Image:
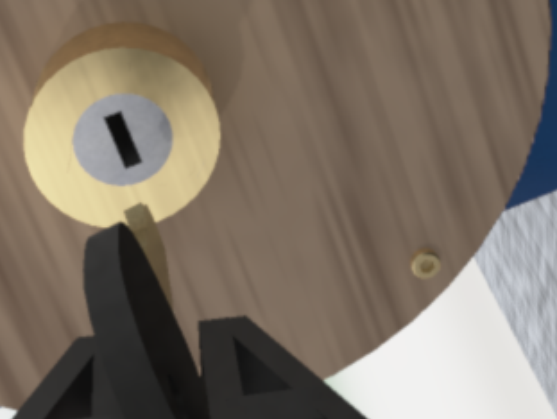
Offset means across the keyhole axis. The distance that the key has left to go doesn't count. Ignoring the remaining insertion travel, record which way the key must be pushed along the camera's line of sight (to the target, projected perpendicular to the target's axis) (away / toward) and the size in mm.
Toward, 6.3 mm

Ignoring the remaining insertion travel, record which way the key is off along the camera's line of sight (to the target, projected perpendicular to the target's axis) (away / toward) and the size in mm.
Away, 6.3 mm

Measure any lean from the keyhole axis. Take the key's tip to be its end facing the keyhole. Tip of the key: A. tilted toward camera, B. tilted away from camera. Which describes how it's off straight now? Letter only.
B

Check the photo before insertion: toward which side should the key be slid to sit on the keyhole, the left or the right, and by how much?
The left, 2.8 mm

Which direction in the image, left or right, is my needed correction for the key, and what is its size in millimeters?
Left, 2.8 mm

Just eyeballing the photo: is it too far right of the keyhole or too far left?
It's too far right.

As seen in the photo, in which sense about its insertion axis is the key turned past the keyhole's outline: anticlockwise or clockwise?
anticlockwise

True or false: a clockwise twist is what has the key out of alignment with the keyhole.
False

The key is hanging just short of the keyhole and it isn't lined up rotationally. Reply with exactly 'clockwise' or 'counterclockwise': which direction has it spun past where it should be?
counterclockwise
